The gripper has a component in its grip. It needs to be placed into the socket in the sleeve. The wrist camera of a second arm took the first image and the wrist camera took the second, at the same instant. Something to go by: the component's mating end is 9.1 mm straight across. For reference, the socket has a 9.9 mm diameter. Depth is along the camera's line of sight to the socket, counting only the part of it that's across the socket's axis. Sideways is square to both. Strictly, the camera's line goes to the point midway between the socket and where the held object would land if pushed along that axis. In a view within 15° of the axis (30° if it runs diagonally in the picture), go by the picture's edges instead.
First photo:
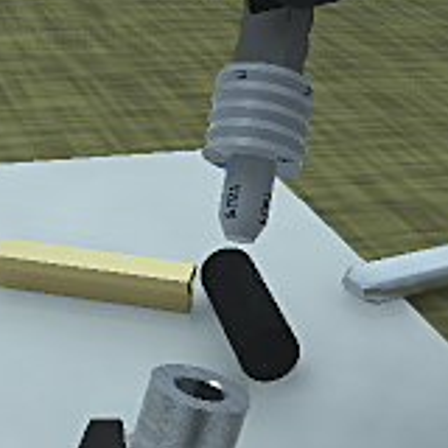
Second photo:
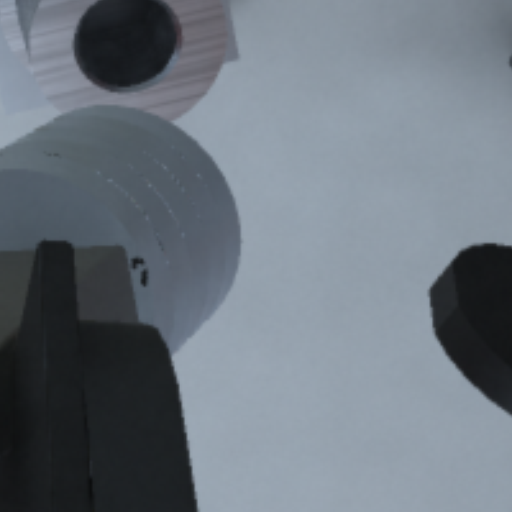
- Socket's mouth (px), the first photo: (200, 387)
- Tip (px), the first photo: (239, 239)
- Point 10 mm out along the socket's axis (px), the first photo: (215, 340)
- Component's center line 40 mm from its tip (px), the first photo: (273, 38)
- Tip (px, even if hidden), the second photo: (182, 177)
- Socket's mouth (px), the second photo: (127, 42)
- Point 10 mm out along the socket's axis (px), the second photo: (143, 76)
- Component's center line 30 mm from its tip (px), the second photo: (37, 288)
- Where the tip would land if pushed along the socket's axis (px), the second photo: (127, 57)
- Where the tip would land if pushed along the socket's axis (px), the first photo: (193, 387)
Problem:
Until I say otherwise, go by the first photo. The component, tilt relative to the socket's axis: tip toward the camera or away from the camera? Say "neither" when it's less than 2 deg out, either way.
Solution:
Toward
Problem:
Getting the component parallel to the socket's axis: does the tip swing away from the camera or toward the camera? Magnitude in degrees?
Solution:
Away, 29 deg
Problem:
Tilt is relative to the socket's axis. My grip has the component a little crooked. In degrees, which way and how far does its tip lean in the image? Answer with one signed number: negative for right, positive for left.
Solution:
-8°
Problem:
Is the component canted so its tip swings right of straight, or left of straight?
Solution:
Right
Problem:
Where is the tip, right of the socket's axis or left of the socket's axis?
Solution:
Left
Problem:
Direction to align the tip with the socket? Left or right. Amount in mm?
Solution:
Right, 1.4 mm
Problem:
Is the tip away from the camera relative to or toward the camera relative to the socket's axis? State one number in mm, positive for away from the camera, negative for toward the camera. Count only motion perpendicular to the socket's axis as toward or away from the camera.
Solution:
-0.8
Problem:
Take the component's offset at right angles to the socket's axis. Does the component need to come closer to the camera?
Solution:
No.
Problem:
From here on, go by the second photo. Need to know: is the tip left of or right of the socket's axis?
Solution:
Left
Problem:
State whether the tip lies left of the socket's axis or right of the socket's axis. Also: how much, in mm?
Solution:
Left, 0.7 mm
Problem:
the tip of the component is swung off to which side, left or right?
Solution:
right
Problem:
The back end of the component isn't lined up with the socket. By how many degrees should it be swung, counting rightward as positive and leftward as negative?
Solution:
+23°
